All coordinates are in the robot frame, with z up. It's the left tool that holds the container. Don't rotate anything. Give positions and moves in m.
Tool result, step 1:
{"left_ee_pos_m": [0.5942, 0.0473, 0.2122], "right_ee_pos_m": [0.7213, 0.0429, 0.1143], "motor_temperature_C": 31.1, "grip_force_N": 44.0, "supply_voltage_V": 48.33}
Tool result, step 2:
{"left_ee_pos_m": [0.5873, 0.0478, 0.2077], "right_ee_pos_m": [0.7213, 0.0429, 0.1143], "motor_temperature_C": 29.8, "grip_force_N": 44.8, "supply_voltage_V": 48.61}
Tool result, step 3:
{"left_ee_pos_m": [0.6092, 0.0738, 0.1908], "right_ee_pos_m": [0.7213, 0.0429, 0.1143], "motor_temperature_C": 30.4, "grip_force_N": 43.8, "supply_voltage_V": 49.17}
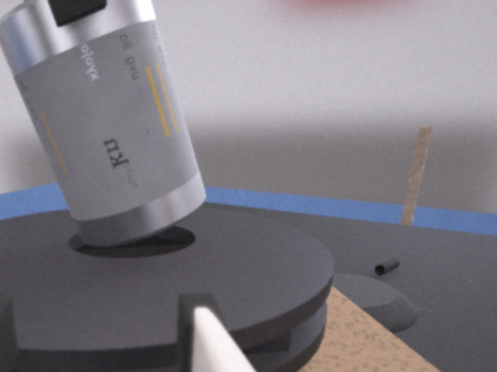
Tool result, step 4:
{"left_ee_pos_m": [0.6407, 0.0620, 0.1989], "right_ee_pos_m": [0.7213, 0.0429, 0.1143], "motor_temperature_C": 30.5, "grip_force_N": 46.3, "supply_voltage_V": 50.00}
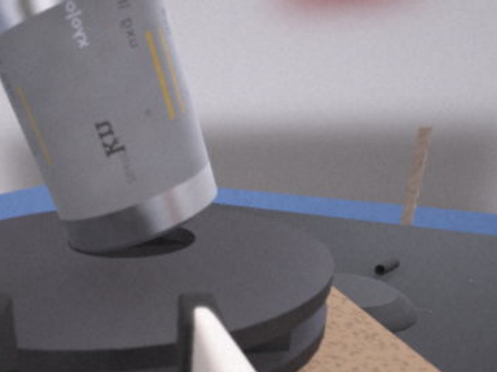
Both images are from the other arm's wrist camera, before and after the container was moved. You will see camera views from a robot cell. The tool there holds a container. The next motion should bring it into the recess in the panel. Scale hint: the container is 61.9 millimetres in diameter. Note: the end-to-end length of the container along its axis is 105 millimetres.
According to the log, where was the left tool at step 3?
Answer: [0.6092, 0.0738, 0.1908]
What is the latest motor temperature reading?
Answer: 30.5 C
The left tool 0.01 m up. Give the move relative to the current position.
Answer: [0.0000, 0.0000, 0.0100]
